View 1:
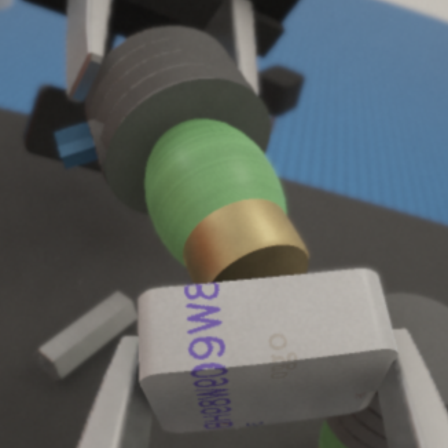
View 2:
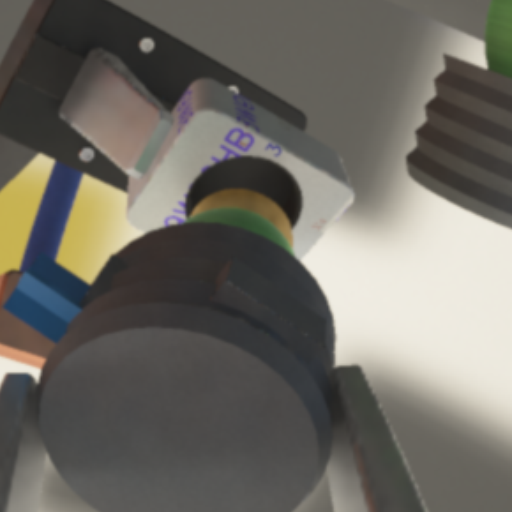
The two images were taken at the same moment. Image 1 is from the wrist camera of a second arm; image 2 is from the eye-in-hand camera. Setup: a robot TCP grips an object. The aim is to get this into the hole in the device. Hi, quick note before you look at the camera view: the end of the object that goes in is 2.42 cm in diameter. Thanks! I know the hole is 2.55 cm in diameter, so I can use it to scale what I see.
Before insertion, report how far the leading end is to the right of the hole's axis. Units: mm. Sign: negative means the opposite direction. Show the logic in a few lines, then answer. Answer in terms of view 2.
Leading end at (239, 237), hole at (244, 206)
Gap along the axis ≈ 7.7 mm
Pushed straight in, it lands at (237, 217)
Its miss has a component of 8.4 px to the left
Scale that way ≈ 4.31 px/mm
Offset = 8.4 / 4.31 = 1.9 mm
So: -1.9
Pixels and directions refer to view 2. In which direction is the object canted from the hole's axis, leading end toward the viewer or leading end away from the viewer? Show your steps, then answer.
Leading end at (239, 237)
50 mm back along its center line: (201, 364)
If it were straight, that would be at (261, 411)
The difference has a component of 44.7 px toward the viewer
At about 3.87 px/mm, that's 44.7 / 3.87 = 11.6 mm
Its tail end leans asin(11.6 / 50) = 13° that way, so its leading end points away from the viewer
So: Away
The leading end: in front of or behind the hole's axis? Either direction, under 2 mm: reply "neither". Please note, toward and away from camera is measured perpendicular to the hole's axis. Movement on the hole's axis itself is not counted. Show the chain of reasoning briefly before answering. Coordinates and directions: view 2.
View 2: leading end at (239, 237), hole at (244, 206)
View 1: leading end at (258, 283), hole at (260, 324)
Let g be the gap along the axis, d the offset away from view 2's camera, and s the offset to the right in view 2
s ≈ -1.9 mm
In view 2 it looks 6.6 mm out along the axis: 0.57 g + 0.82 d + 0.01 s = 6.6
In view 1 it looks 8.4 mm out along the axis: 0.9 g + 0.3 d - 0.31 s = 8.4
Solving: g = 7.8 mm, d = 2.7 mm
So: Behind
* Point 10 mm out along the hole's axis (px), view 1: (255, 281)
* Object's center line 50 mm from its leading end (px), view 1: (181, 133)
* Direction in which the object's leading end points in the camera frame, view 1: [0.40, 0.72, -0.56]
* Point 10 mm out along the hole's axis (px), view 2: (247, 232)
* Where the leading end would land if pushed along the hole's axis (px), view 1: (262, 316)
